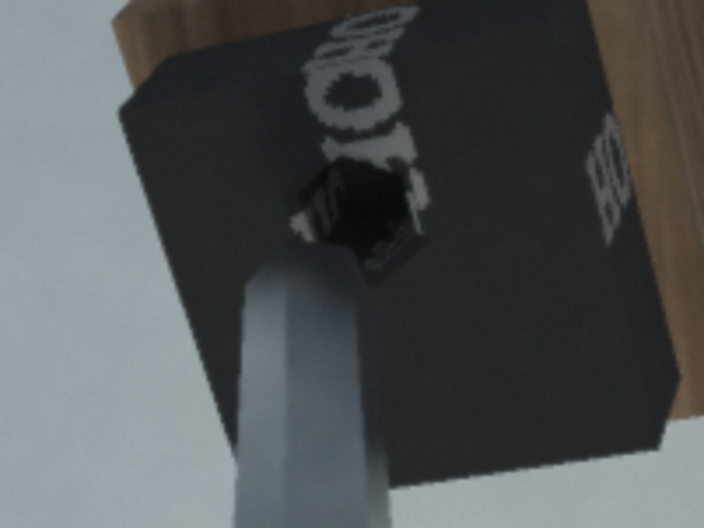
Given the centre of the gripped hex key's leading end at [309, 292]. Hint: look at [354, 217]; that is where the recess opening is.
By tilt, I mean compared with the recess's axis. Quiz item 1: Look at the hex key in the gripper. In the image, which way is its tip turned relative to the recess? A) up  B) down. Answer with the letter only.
B
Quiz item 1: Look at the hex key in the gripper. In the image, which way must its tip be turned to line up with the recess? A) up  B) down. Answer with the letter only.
A
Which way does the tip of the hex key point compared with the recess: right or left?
Left
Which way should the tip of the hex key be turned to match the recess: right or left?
Right
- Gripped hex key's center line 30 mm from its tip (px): [312, 478]
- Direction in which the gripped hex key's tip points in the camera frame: [-0.01, -0.43, 0.90]
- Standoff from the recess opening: 12.5 mm
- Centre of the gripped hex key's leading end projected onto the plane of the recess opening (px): [355, 219]
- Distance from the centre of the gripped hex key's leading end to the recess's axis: 0.1 mm
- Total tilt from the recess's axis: 16°
